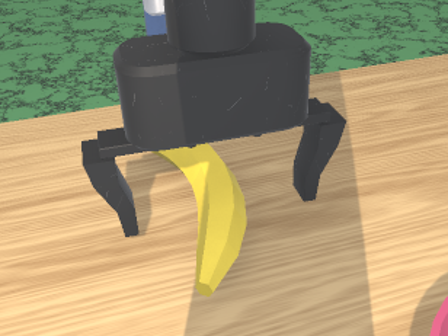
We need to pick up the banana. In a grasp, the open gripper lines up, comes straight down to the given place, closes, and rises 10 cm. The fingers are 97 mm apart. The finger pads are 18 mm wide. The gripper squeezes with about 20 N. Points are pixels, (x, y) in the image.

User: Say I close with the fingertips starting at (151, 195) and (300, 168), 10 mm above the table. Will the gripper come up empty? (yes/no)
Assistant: no
